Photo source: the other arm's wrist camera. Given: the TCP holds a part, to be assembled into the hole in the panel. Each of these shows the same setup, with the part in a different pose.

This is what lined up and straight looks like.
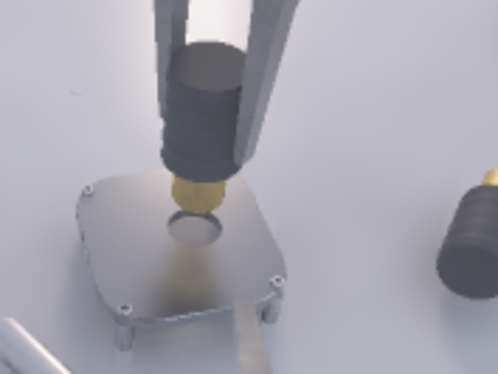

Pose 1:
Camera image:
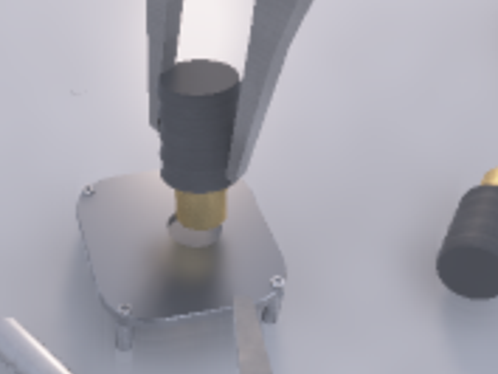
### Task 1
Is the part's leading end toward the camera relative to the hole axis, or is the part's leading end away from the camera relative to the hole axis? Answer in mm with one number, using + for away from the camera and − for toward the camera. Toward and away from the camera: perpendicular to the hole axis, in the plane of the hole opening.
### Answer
1.2
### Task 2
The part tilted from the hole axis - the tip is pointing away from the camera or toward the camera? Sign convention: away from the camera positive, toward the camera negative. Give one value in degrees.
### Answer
-10
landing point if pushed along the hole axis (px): (200, 224)
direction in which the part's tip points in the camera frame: [0.04, 0.78, 0.63]

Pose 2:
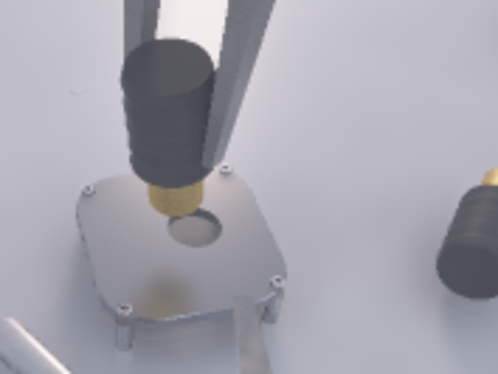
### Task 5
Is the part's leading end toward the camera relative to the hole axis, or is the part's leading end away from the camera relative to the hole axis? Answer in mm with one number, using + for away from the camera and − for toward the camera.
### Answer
-9.0
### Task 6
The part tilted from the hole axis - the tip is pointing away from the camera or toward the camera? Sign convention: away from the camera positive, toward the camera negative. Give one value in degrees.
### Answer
4
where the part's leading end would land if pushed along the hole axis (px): (172, 246)
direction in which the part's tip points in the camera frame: [0.05, 0.61, 0.79]

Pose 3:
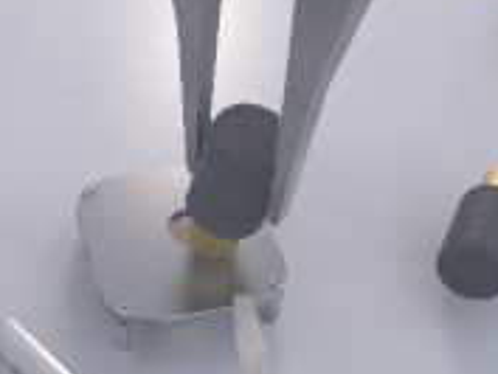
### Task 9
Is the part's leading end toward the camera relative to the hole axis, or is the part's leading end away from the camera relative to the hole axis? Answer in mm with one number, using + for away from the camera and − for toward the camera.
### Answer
-6.3
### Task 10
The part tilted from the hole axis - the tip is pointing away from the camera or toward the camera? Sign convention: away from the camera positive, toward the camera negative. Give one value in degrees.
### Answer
6
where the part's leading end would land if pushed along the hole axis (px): (212, 244)
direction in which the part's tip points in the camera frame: [-0.19, 0.55, 0.82]

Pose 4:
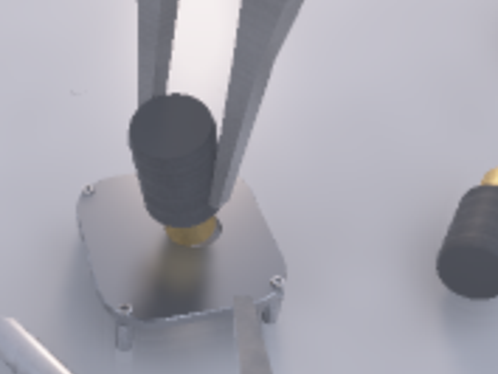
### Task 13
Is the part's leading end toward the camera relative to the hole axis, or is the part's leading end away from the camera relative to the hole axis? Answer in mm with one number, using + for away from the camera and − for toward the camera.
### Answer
-1.8
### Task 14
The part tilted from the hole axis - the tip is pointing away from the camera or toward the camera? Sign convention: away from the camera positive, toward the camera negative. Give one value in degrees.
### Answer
11
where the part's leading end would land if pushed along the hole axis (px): (189, 230)
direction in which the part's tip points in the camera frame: [0.13, 0.51, 0.85]

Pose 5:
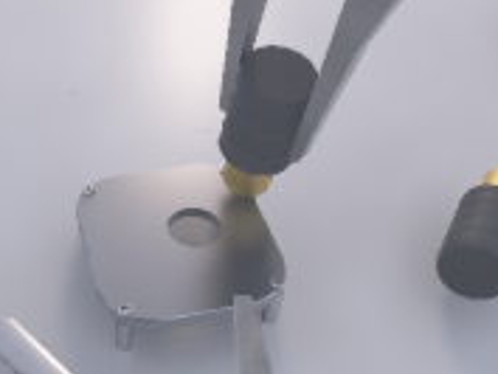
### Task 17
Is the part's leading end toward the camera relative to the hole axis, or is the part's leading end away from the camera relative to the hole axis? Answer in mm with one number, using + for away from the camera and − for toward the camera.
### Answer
20.5
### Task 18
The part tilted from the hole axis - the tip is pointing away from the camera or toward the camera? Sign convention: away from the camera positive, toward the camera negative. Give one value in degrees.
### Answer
8
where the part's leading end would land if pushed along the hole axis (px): (244, 187)
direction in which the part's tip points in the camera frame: [-0.13, 0.53, 0.84]

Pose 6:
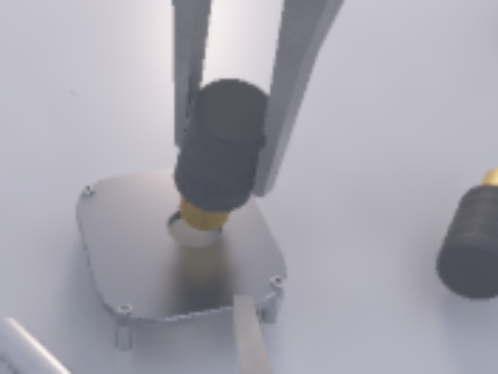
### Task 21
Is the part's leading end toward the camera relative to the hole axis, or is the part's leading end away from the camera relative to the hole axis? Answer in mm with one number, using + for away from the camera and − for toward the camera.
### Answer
3.3
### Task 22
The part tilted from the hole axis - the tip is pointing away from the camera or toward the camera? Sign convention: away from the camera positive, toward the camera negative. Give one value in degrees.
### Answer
10
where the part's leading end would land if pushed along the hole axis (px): (202, 220)
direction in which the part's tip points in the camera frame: [-0.15, 0.50, 0.85]

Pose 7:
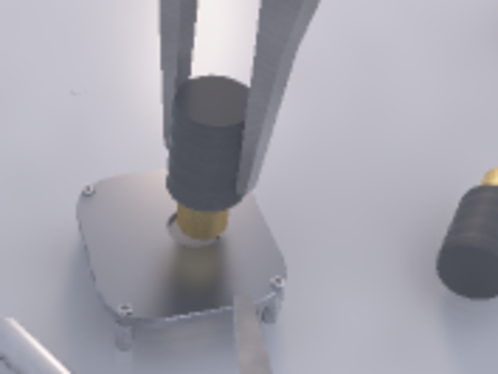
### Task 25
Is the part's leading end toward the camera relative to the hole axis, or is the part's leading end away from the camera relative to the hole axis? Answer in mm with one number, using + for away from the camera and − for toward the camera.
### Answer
-0.2
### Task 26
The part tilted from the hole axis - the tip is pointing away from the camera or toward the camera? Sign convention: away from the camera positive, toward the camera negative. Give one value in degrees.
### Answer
0
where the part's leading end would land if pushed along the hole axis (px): (201, 228)
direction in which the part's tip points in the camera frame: [-0.06, 0.65, 0.76]
